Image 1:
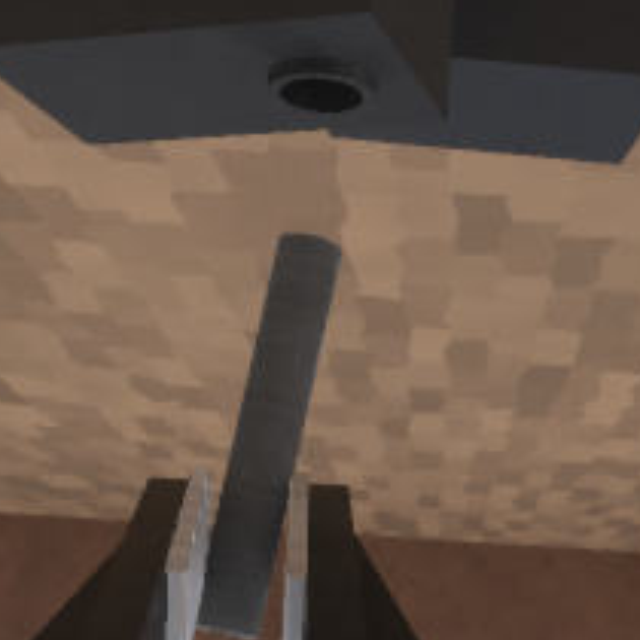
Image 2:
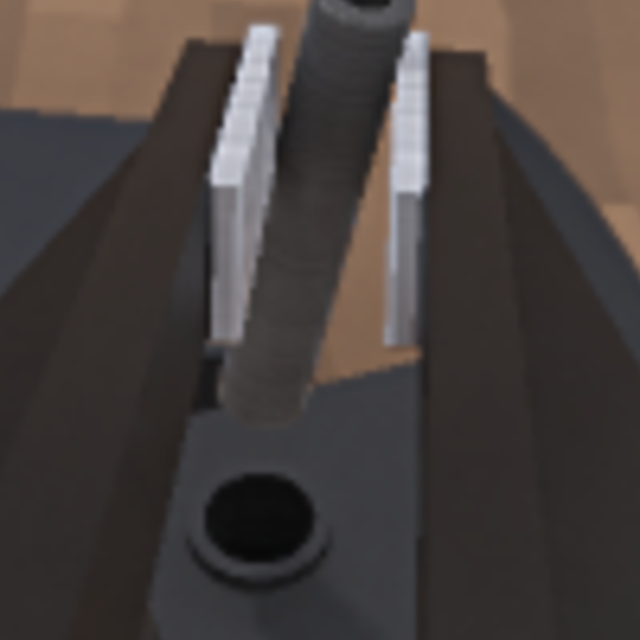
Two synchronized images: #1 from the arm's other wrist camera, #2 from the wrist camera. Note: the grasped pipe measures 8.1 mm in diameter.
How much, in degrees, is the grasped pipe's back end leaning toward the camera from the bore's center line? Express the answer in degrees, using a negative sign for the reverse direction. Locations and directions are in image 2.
+1

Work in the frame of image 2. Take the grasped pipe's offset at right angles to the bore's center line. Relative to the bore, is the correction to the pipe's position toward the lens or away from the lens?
Away from the lens

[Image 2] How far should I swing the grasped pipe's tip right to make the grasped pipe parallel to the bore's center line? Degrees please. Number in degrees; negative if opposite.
+8

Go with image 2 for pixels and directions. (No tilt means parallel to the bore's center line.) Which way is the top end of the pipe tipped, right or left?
It's tipped right.
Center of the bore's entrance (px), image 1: (321, 96)
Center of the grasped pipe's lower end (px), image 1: (310, 245)
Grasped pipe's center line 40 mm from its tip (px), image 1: (240, 560)
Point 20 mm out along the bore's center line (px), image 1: (309, 246)
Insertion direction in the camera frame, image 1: [0.07, -0.98, 0.17]
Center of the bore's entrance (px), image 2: (259, 517)
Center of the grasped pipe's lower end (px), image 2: (262, 394)
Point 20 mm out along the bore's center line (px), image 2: (265, 382)
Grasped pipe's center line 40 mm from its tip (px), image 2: (344, 74)
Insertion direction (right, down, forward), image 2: [-0.10, 0.76, 0.64]
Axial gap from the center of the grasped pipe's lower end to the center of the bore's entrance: 0.0203 m
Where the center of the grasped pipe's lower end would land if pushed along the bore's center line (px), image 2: (257, 531)
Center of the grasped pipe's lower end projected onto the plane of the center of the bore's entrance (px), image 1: (322, 91)

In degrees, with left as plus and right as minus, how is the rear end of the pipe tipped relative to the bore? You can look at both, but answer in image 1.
+8°

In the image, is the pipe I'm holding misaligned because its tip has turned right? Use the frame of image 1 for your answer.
Yes
